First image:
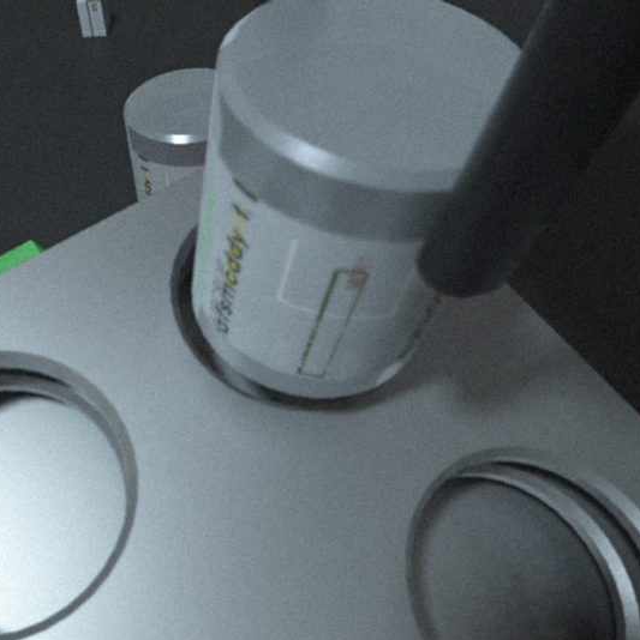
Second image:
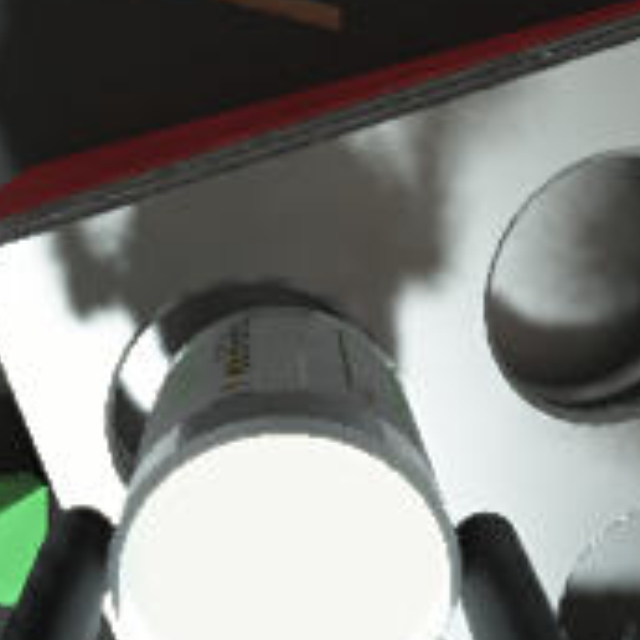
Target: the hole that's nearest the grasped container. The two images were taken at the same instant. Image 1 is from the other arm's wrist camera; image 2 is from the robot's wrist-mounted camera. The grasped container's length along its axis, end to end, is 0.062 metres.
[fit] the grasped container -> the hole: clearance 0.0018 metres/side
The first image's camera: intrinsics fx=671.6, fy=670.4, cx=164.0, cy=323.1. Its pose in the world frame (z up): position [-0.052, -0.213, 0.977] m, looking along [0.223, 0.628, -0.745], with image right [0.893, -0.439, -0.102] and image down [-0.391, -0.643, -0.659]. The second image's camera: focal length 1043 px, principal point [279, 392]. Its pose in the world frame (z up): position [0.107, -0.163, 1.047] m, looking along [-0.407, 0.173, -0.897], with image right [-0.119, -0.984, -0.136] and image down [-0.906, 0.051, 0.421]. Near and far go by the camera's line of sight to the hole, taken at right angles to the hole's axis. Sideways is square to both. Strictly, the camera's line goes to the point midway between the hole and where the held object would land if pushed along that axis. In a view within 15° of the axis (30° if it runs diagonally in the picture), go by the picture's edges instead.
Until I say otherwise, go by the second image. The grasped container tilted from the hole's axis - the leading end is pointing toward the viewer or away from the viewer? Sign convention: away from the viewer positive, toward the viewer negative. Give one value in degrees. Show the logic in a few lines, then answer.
Leading end at [280, 429]
50 mm back along its center line: [283, 548]
If it were straight, that would be at [336, 546]
The difference has a component of 17.6 px toward the viewer
At about 5.53 px/mm, that's 17.6 / 5.53 = 3.2 mm
Its back end leans asin(3.2 / 50) = 4° that way, so its leading end points away from the viewer
Final answer: 4

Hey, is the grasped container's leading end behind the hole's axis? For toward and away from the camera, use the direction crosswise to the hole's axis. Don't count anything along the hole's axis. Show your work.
The second image: leading end at [280, 429], hole at [251, 418]
The first image: leading end at [304, 303], hole at [292, 294]
Let g be the gap along the axis, d the offset away from the second image's camera, and s the offset to the right in the second image
s ≈ 4.5 mm
In the second image it looks 4.4 mm out along the axis: 0.39 g + 0.92 d - 0.02 s = 4.4
In the first image it looks -0.7 mm out along the axis: 0.54 g - 0.79 d - 0.28 s = -0.7
Solving: g = 5.0 mm, d = 2.7 mm
Final answer: Yes

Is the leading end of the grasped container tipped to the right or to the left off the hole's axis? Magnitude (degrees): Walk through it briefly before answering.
Leading end at [280, 429]
50 mm back along its center line: [283, 548]
If it were straight, that would be at [336, 546]
The difference has a component of 48.7 px to the left
At about 6.34 px/mm, that's 48.7 / 6.34 = 7.7 mm
Its back end leans asin(7.7 / 50) = 9° that way, so its leading end points to the right
Final answer: 9° right

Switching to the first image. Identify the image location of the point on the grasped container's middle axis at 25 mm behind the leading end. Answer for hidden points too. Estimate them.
[328, 229]

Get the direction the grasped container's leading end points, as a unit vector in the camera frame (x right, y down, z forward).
[-0.03, 0.58, 0.81]

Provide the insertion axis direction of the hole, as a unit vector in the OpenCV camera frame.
[-0.09, 0.44, 0.89]

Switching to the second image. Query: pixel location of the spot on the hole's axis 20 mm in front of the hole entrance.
[267, 456]

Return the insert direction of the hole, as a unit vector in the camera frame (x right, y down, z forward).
[-0.18, -0.34, 0.93]

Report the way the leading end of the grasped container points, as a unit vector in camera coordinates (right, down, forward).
[-0.01, -0.34, 0.94]

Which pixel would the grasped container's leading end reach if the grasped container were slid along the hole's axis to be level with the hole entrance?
[276, 420]

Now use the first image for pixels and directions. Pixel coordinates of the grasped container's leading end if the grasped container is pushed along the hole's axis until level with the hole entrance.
[298, 313]

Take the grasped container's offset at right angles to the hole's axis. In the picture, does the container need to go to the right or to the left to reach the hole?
It needs to go to the left.

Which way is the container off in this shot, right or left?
It's off to the right.
